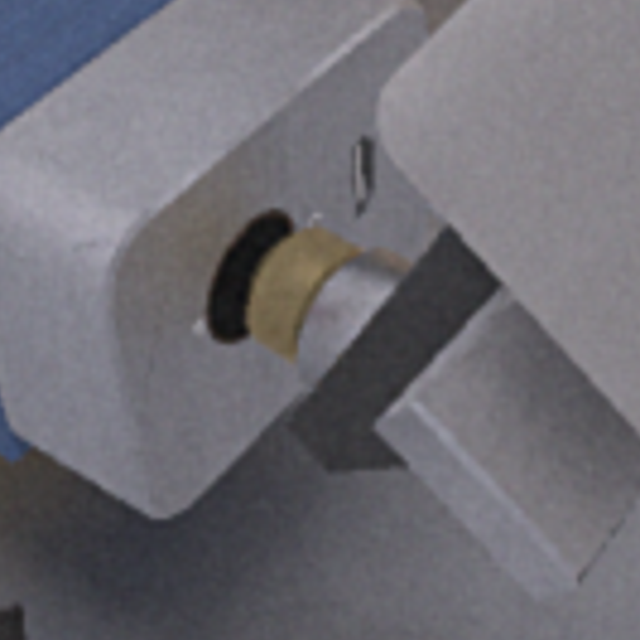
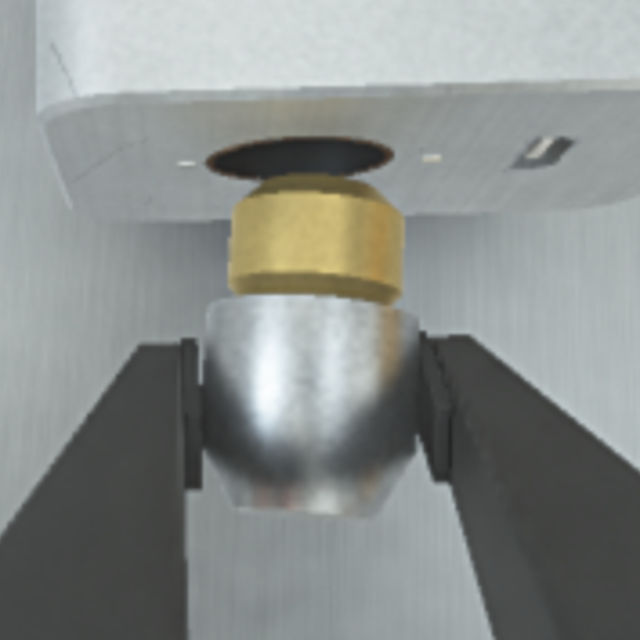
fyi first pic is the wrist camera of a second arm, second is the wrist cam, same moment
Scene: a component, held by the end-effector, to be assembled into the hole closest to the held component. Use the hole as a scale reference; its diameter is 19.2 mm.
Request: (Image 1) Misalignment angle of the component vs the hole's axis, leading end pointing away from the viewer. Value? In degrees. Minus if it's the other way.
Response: 6
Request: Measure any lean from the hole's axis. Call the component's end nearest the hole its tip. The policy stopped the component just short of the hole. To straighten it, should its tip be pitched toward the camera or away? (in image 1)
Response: Its tip should be pitched toward the camera.
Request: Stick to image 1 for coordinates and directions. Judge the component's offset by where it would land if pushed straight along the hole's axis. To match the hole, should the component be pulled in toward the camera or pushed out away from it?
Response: Pulled in
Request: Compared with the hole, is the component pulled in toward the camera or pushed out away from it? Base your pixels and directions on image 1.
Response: Pushed out
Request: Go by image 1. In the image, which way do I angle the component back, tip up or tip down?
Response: Tip down
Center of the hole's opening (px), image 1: [252, 277]
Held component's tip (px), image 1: [280, 279]
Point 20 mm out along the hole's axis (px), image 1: [366, 334]
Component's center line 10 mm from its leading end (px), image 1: [332, 309]
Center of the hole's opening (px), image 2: [299, 160]
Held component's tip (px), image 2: [319, 190]
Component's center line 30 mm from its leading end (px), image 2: [305, 469]
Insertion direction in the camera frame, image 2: [-0.02, -0.95, 0.30]
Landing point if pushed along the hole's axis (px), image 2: [317, 159]
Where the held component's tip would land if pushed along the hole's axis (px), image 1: [261, 269]
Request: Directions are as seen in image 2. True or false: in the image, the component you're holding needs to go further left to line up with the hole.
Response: True
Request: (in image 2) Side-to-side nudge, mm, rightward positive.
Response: -2.0 mm
